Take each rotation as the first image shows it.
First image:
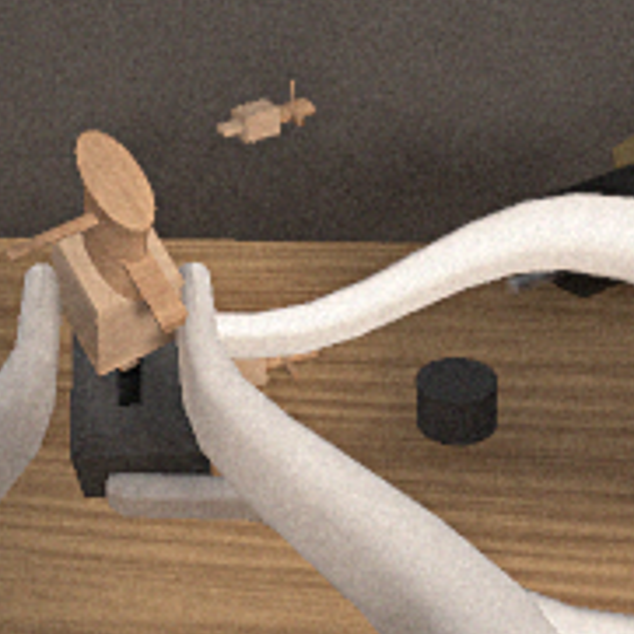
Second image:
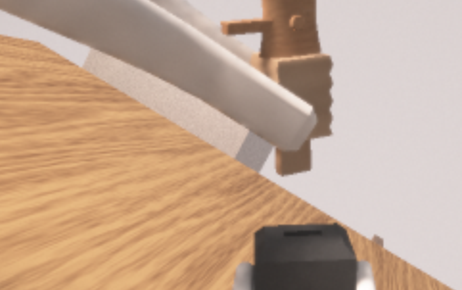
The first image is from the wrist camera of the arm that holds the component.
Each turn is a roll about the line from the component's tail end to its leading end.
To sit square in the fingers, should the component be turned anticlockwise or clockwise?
Clockwise

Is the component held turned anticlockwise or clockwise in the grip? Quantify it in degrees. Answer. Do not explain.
Anticlockwise, 26.8 degrees

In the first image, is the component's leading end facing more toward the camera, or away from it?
Away
